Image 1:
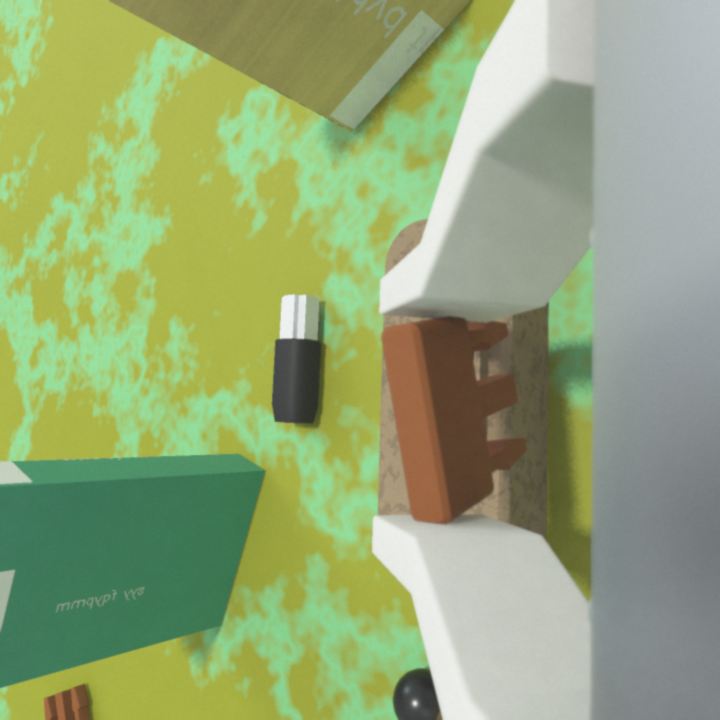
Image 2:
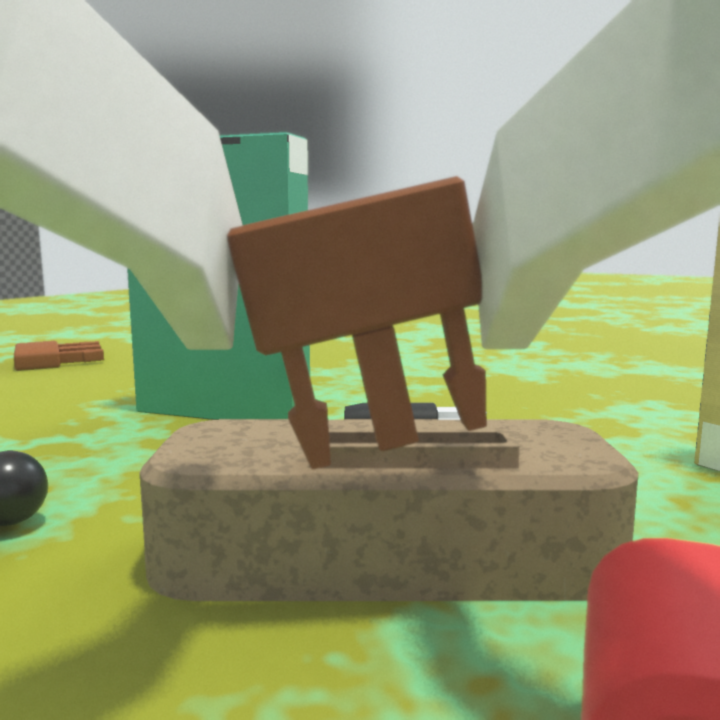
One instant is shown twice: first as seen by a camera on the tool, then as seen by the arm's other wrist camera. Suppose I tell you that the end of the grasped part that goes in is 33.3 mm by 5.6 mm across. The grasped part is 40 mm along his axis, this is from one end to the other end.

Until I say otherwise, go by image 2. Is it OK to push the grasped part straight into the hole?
No. Tilt the grasped part's rear end 13° right and 3° away from the camera, pivoting on its leading end. Turn it 5° clockwise, as seen from its rear end. Move the grasped part 2.8 mm right and 14.3 mm away from the camera. Then push it straight in.

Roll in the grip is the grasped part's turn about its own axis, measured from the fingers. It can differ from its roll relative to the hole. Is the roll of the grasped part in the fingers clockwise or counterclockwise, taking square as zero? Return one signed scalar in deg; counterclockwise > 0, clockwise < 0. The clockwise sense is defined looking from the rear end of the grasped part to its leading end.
+5
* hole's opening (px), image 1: (460, 373)
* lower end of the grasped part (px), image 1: (505, 388)
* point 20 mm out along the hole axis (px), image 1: (414, 367)
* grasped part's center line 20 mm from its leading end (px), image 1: (465, 405)
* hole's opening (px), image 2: (413, 437)
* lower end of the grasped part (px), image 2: (397, 442)
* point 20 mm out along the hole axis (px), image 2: (415, 333)
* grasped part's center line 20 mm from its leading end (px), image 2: (371, 328)
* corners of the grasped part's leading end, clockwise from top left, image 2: (310, 458), (478, 416), (487, 426), (311, 470)
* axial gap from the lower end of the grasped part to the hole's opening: 3.5 mm
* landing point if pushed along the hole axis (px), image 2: (397, 462)
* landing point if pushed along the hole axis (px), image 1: (512, 389)

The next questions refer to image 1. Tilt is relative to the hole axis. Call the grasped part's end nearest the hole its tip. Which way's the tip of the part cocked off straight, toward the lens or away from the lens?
Away

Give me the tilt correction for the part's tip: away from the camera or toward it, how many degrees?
Toward the camera, 4°

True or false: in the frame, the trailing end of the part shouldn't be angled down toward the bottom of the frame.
True

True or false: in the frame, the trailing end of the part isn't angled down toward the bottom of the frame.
False
